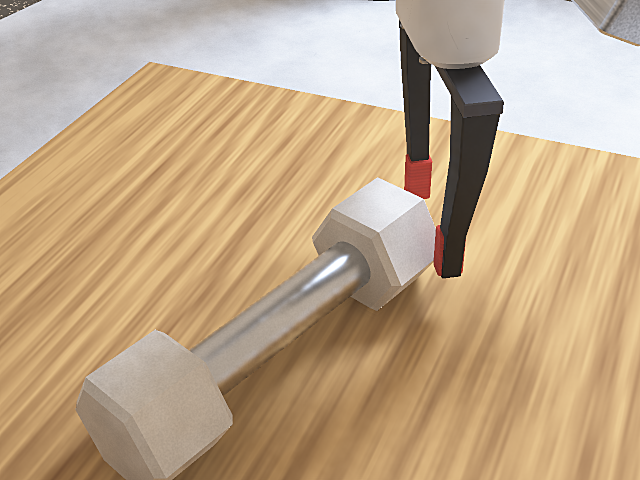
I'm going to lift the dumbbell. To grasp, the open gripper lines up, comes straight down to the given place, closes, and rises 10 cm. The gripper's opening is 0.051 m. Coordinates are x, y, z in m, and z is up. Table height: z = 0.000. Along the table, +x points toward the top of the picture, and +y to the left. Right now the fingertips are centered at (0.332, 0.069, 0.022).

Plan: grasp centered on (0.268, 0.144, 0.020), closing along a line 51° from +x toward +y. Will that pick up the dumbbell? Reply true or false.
true

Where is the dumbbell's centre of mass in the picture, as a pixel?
(277, 319)
